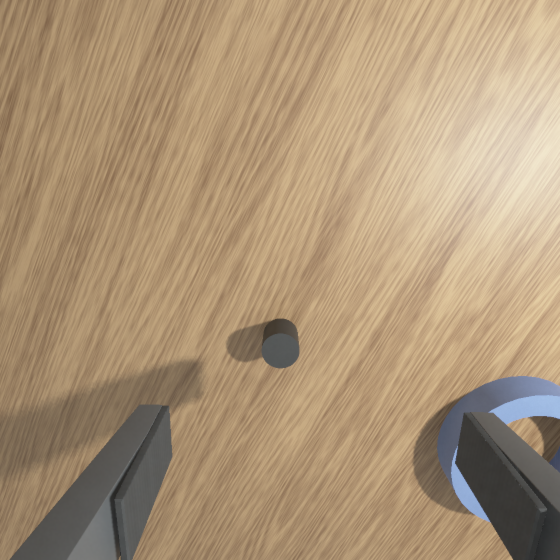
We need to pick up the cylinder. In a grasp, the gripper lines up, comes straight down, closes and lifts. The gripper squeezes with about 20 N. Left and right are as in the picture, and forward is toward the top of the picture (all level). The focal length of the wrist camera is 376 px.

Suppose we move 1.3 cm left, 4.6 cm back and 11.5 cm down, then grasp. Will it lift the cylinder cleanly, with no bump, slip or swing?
No.

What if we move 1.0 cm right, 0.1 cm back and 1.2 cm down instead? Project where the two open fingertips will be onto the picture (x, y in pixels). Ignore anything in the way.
(205, 414) and (469, 420)

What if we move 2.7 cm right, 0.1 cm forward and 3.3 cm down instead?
(253, 380) and (485, 385)

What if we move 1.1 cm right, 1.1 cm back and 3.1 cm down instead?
(218, 406) and (448, 412)

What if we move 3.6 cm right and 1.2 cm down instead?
(273, 411) and (537, 417)

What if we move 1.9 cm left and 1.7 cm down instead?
(135, 403) and (391, 409)

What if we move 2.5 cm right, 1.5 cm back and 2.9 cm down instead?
(249, 418) and (481, 423)

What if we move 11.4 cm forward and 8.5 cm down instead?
(202, 119) and (409, 124)

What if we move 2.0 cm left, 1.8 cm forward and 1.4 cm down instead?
(126, 366) and (396, 372)
